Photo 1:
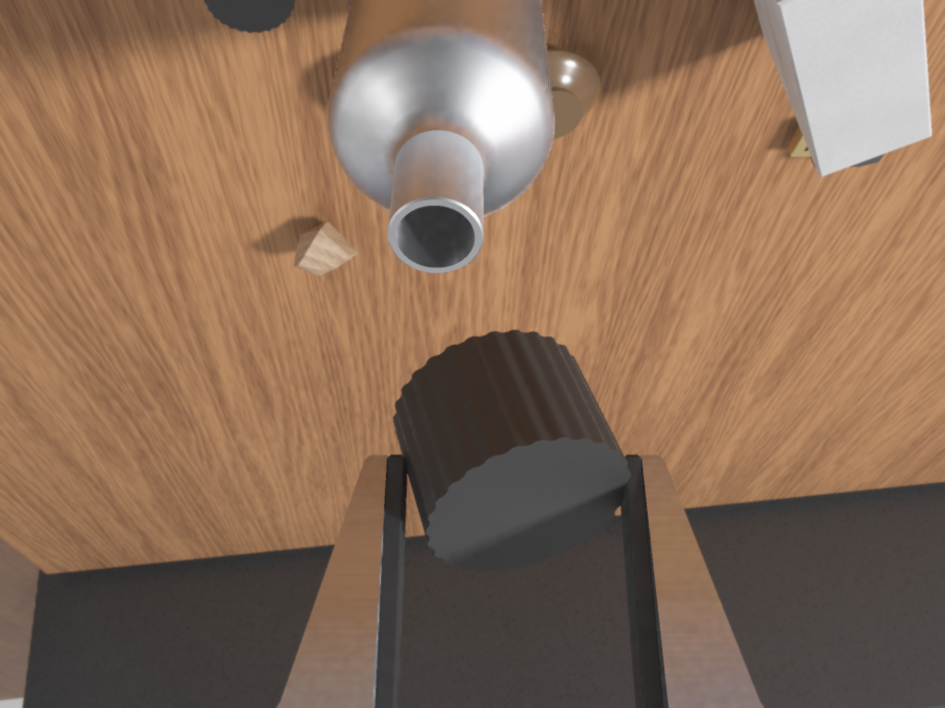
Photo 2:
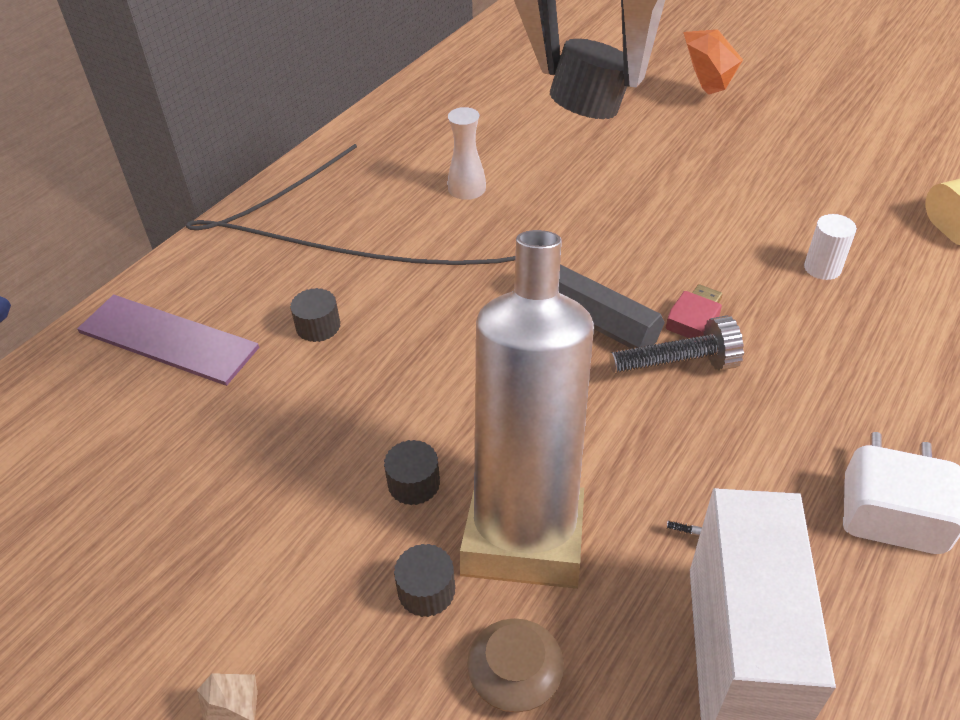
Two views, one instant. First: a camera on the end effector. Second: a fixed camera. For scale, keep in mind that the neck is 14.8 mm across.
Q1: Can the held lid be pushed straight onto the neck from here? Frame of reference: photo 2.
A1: Not yet. Tilt the held lid's tail end 14.1° left and 7.6° to the far side, pivoting on its leading end. Shift the held lid 0.0114 m left and 0.0057 m to the near side. Then push it straight on.
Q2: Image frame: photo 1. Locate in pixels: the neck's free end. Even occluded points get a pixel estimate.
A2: [435, 237]
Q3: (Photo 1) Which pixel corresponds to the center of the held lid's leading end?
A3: [487, 401]
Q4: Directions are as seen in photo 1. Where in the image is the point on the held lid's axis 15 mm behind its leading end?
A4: [529, 508]
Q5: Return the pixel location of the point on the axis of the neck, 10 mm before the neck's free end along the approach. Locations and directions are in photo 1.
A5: [433, 280]
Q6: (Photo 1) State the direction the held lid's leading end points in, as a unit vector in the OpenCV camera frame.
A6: [-0.28, -0.68, 0.68]
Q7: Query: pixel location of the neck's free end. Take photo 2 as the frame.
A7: [538, 238]
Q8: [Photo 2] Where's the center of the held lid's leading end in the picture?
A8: [583, 102]
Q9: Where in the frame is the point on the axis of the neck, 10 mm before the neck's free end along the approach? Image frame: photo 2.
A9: [540, 209]
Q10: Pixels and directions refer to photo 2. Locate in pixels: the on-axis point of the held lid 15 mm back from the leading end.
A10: [599, 54]
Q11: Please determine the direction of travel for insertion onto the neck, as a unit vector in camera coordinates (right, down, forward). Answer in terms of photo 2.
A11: [-0.01, 0.86, 0.51]
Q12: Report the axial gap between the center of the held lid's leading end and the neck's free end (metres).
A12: 0.0428 m
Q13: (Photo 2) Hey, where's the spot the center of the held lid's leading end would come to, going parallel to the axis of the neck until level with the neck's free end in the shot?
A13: [574, 233]
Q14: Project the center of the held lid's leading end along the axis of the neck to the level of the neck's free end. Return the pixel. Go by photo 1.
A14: [485, 181]
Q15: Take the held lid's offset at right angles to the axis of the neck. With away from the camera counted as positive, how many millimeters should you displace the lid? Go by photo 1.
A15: 10.5 mm
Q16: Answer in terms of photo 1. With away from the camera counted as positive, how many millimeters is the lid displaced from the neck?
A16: -10.5 mm
